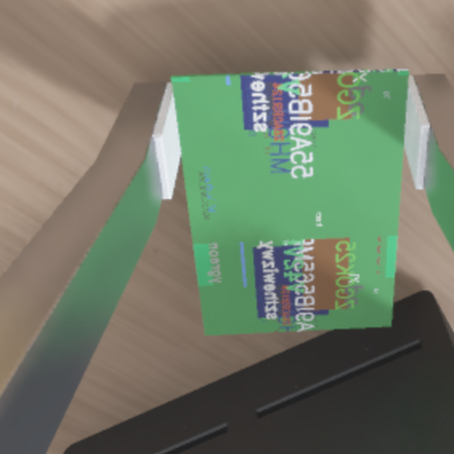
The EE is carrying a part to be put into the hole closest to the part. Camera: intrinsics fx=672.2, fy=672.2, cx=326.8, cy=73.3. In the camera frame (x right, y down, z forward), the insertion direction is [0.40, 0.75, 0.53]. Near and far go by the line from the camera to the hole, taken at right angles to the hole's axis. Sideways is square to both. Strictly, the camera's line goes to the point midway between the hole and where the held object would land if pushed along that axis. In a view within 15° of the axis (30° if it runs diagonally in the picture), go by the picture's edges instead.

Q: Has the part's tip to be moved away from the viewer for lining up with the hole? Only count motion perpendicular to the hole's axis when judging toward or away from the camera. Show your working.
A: Tip at (298, 330), hole at (337, 379)
Gap along the axis ≈ 25.2 mm
Pushed straight in, it lands at (332, 374)
Its miss has a component of 6.7 px away from the viewer
Scale that way ≈ 2.73 px/mm
Offset = 6.7 / 2.73 = 2.5 mm
Answer: no
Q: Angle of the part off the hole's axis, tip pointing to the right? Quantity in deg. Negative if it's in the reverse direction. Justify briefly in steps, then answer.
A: Tip at (298, 330)
50 mm back along its center line: (294, 195)
If it were straight, that would be at (215, 220)
The difference has a component of 77.4 px to the right
At about 4.04 px/mm, that's 77.4 / 4.04 = 19.2 mm
Its back end leans asin(19.2 / 50) = 23° that way, so its tip points to the left
Answer: -23
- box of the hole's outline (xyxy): [258, 342, 418, 416]
